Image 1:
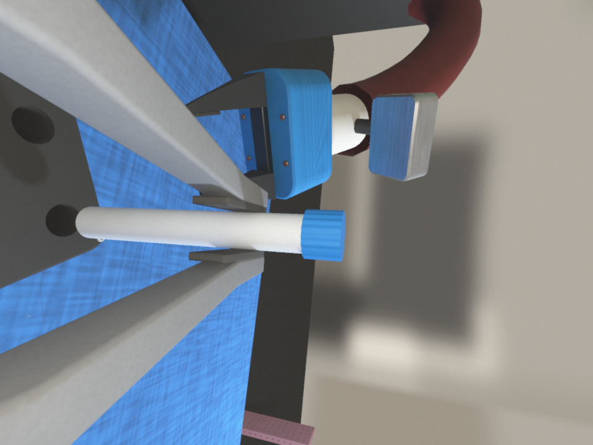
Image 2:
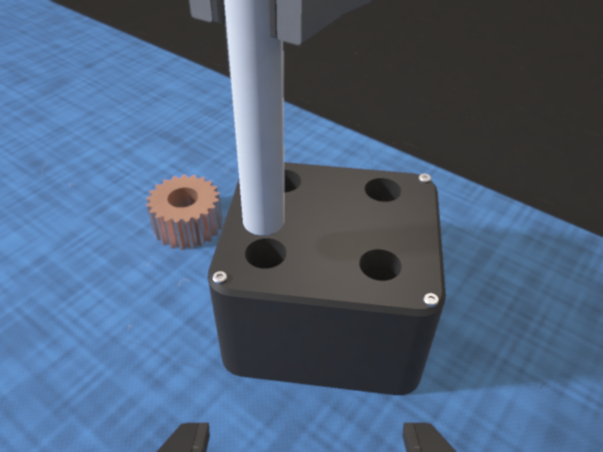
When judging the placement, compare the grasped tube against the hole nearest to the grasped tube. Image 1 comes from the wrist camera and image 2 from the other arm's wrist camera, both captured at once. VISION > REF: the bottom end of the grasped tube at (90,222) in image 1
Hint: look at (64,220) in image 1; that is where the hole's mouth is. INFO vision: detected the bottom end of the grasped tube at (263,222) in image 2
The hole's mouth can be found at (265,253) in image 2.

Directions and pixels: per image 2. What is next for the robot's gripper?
It's lined up and straight, so guide it straight in.
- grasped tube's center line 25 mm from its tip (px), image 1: (136,224)
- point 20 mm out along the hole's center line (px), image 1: (98,222)
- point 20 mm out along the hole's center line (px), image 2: (263,211)
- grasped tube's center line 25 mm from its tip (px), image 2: (261,163)
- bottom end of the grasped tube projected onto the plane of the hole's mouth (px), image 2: (265,253)
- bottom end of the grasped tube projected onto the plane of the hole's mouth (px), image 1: (64,220)
